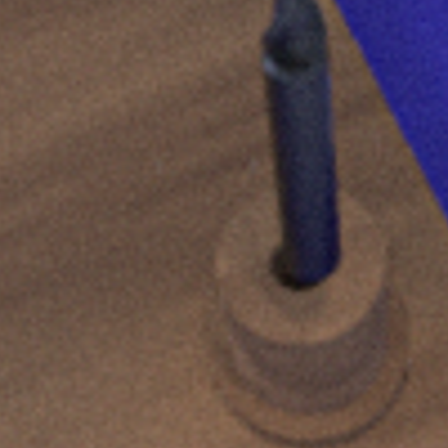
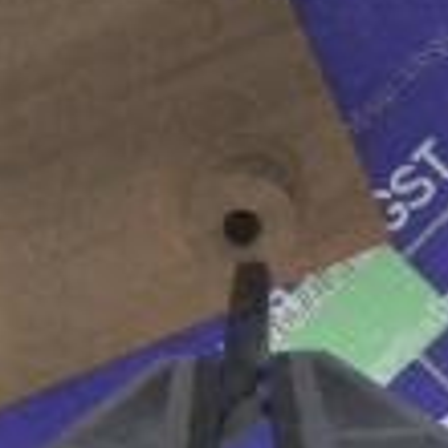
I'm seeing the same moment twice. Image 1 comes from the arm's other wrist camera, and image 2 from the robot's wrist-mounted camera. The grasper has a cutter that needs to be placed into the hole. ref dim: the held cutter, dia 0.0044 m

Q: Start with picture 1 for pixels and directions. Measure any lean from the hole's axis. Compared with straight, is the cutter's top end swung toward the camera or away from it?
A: The top end is swung away from the camera.
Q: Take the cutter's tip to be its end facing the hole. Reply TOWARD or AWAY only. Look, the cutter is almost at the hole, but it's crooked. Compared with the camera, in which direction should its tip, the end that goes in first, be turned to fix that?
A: AWAY
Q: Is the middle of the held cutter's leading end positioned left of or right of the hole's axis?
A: right
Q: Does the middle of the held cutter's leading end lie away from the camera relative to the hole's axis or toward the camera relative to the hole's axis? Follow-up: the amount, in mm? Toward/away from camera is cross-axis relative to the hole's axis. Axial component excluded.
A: 4.0 mm toward
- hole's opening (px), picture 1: (300, 261)
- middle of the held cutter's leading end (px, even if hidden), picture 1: (313, 258)
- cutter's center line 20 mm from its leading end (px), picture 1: (301, 130)
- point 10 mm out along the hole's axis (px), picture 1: (294, 213)
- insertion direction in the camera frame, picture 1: [0.02, 0.54, 0.84]
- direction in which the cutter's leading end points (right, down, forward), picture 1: [0.02, 0.61, 0.79]
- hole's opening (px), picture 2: (242, 228)
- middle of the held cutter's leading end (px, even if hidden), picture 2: (252, 277)
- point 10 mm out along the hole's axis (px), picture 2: (240, 244)
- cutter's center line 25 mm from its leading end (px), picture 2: (249, 315)
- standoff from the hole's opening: 10.5 mm
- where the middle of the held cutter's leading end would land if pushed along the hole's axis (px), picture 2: (253, 258)
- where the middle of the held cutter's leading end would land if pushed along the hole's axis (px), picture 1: (318, 306)
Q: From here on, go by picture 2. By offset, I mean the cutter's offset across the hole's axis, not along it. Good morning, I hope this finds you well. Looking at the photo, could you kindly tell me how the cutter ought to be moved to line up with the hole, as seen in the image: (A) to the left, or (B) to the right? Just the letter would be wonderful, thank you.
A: A
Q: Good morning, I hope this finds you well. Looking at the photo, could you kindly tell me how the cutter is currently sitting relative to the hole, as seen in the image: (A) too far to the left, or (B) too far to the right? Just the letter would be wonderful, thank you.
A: B
